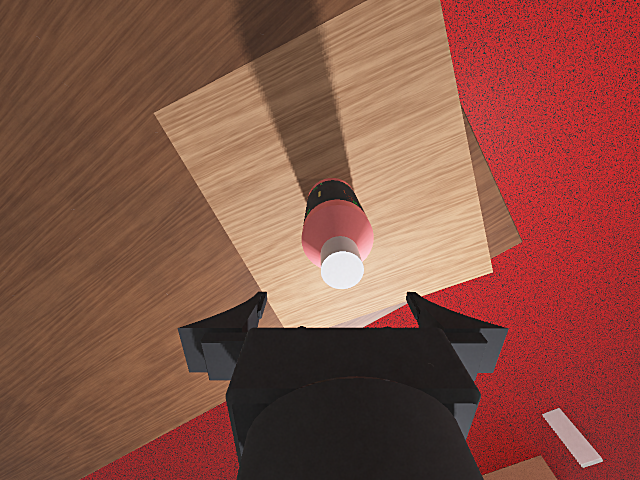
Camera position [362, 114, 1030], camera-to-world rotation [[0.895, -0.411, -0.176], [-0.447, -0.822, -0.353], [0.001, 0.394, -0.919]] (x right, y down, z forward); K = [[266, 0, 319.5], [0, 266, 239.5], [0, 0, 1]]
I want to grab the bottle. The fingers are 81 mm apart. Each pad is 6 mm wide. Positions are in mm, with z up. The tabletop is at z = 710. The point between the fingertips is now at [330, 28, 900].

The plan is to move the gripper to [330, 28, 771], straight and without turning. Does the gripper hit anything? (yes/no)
yes

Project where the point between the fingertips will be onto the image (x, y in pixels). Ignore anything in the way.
[329, 221]

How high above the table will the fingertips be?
61 mm

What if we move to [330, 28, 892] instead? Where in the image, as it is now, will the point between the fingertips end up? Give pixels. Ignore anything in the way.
[335, 287]

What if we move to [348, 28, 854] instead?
[354, 249]
